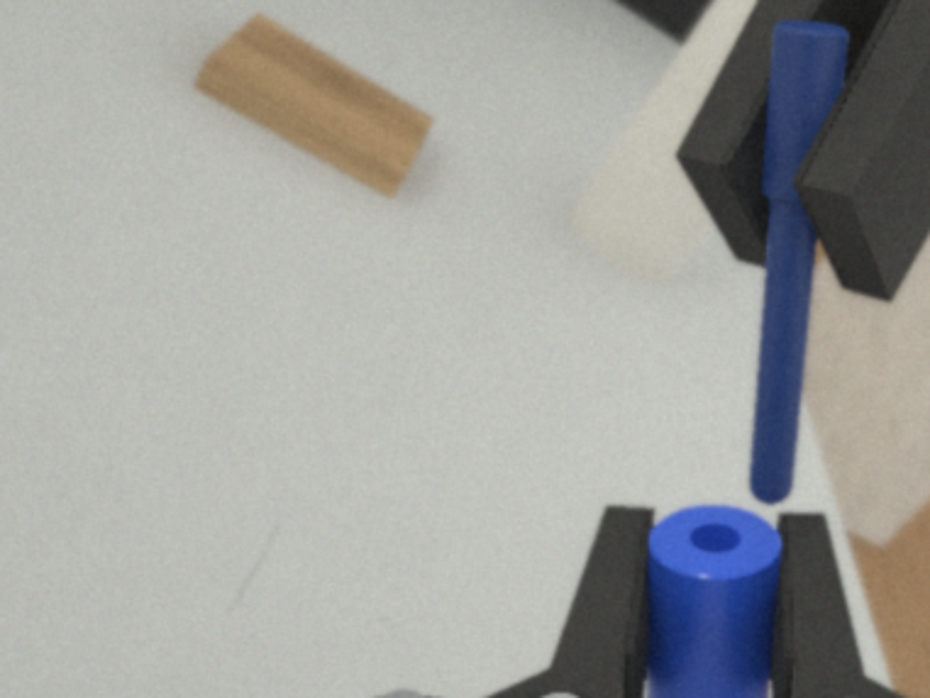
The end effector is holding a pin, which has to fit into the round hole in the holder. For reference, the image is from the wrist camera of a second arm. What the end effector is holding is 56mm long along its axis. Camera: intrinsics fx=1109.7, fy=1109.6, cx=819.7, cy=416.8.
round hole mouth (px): x=715, y=538
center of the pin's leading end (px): x=769, y=501
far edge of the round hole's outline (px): x=716, y=523
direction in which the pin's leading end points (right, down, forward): [-0.10, 0.89, 0.44]
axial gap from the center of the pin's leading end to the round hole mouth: 7.0 mm
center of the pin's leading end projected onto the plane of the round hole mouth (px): x=766, y=547

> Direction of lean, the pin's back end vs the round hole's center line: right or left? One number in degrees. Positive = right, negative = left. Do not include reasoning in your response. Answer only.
1

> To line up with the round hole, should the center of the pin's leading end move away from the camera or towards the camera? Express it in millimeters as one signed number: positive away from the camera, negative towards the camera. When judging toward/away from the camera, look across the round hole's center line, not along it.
1.7

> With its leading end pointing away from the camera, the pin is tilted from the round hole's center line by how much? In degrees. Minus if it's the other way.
-1
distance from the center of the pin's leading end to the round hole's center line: 6.8 mm
